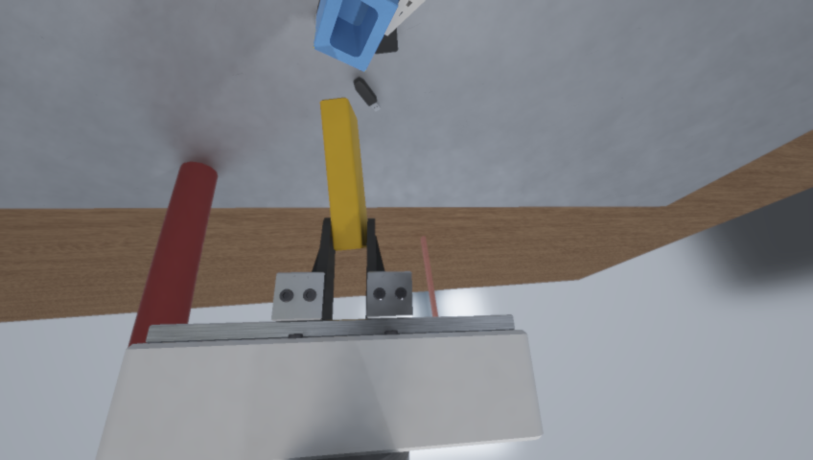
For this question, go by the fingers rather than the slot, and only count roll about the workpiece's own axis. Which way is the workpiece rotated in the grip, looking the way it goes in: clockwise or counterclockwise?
counterclockwise

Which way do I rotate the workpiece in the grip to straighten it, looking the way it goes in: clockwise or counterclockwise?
clockwise

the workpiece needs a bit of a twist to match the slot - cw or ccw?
cw

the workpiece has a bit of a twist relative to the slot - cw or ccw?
ccw

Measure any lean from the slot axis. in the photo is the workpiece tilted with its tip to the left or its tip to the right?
left

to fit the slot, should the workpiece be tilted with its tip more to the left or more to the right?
right

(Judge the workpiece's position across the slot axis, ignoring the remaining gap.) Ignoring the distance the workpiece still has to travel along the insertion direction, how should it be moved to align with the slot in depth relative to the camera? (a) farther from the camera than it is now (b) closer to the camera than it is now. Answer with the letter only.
b

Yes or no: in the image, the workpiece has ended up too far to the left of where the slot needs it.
Yes

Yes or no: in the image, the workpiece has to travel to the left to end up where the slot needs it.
No

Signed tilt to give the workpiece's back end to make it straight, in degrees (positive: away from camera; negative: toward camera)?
-16°

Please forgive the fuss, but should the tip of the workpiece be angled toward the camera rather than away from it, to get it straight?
No
